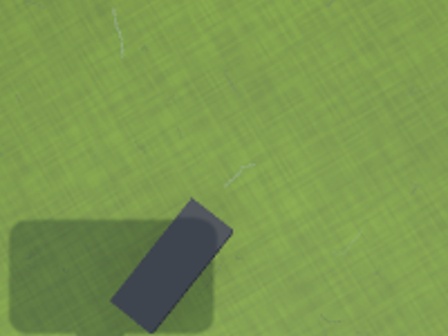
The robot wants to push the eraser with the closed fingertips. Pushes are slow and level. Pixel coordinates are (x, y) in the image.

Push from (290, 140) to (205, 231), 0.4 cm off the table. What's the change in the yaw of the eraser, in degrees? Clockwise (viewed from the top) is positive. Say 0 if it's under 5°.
0
